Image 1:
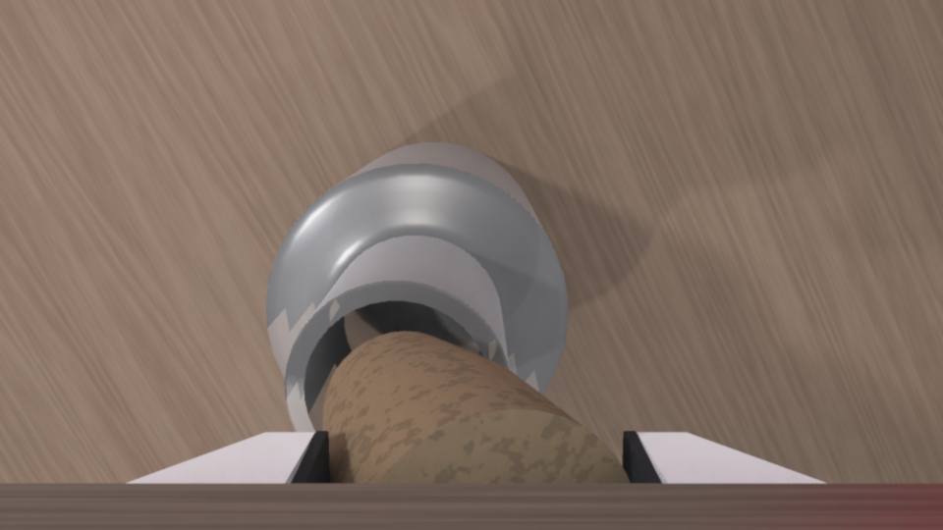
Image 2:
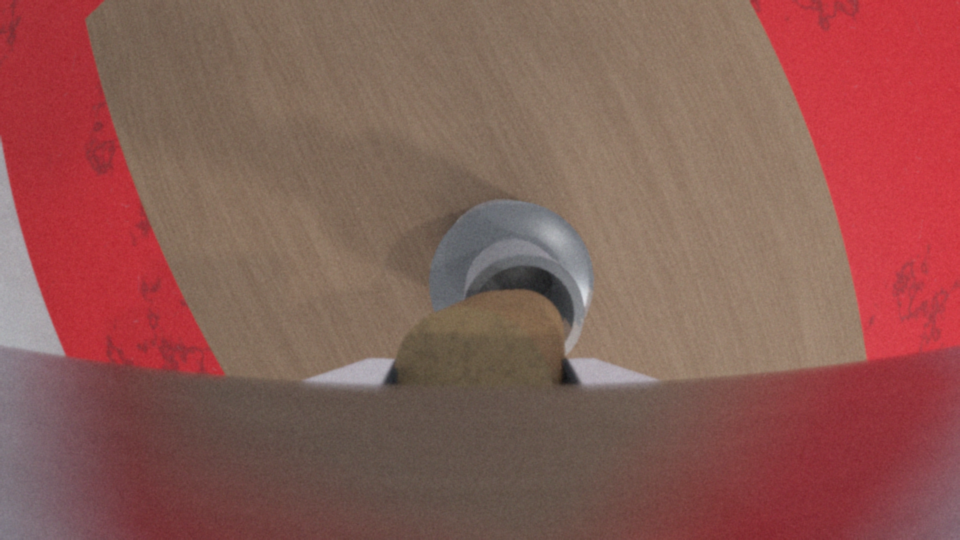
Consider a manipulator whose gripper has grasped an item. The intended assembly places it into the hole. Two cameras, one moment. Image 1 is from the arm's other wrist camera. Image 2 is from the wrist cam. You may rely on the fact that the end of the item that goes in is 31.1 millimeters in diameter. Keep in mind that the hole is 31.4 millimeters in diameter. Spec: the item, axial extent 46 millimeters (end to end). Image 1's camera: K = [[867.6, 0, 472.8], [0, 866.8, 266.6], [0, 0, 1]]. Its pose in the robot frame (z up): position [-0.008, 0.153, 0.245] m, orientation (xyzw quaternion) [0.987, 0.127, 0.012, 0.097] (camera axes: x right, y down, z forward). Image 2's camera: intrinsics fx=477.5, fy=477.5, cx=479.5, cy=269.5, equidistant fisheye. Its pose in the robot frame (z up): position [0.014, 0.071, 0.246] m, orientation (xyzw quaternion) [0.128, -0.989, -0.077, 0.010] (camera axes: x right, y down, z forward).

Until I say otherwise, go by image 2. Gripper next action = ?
Swing the item's tail end 16 degrees right and 7 degrees farther from the camera, pivoting on its leading end. Shift the item 1.7 mm right and 1.0 mm closer to the camera. Then push it straight in.
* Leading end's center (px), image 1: (400, 404)
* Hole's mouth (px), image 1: (397, 391)
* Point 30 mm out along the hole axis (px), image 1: (378, 467)
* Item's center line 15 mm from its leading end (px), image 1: (424, 442)
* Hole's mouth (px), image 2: (523, 316)
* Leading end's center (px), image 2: (522, 330)
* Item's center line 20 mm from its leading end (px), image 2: (504, 351)
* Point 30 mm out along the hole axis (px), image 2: (534, 347)
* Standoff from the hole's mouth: 10.4 mm
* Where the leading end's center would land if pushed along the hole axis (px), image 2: (519, 321)
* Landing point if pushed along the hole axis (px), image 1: (405, 383)
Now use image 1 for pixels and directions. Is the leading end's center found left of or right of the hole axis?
Right
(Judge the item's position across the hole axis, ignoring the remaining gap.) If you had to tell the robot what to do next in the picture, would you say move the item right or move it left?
I'd say move it left.
